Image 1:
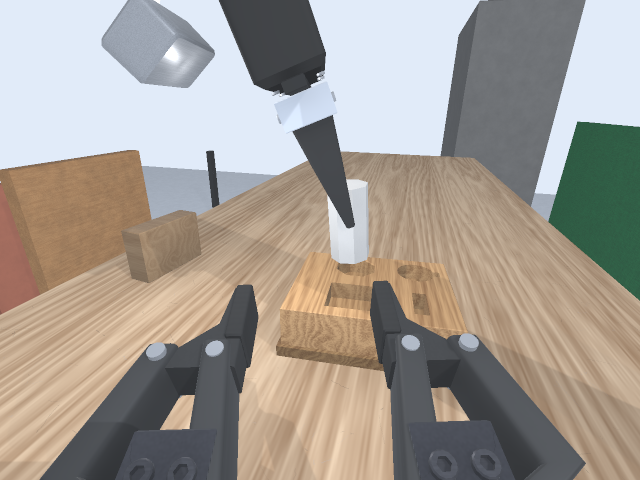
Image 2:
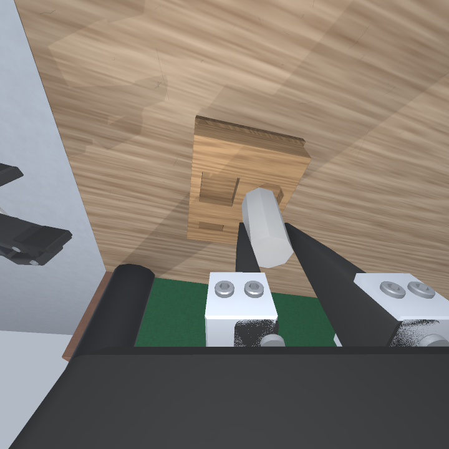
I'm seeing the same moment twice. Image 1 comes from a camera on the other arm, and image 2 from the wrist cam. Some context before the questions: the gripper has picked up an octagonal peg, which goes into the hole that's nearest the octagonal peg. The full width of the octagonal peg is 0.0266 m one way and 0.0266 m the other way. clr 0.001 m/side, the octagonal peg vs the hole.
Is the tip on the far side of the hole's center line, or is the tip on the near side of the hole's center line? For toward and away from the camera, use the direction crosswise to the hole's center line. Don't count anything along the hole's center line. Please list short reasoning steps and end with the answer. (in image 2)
Image 2: tip at (259, 202), hole at (266, 198)
Image 1: tip at (350, 255), hole at (356, 266)
Let g be the gap along the axis, d the offset away from image 2's camera, and s the offset to the right in image 2
s ≈ -6.9 mm
In image 2 it looks 1.8 mm out along the axis: 0.63 g + 0.78 d + 0.03 s = 1.8
In image 1 it looks 8.3 mm out along the axis: 0.89 g + 0.19 d + 0.4 s = 8.3
Solving: g = 14.4 mm, d = -9.0 mm
Final answer: near side
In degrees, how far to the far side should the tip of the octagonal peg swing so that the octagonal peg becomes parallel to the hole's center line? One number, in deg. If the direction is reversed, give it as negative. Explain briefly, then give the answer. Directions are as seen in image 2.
If it were straight, the octagonal peg would be seen about 40° from end-on
It's seen about 34° from end-on
Its tail end leans 40 - 34 = 6° to the near side, so its tip points to the far side
Final answer: -6
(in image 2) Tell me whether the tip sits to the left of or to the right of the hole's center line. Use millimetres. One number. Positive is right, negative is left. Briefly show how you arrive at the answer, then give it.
Tip at (259, 202), hole at (266, 198)
Gap along the axis ≈ 14.3 mm
Pushed straight in, it lands at (257, 192)
Its miss has a component of 8.0 px left
Scale that way ≈ 1.15 px/mm
Offset = 8.0 / 1.15 = 7.0 mm
Final answer: -7.0
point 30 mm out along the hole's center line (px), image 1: (358, 231)
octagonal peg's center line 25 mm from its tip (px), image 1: (349, 224)
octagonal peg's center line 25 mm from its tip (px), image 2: (262, 222)
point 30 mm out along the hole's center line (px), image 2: (272, 221)
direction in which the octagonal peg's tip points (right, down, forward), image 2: [0.02, -0.64, 0.77]
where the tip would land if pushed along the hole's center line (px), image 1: (349, 272)
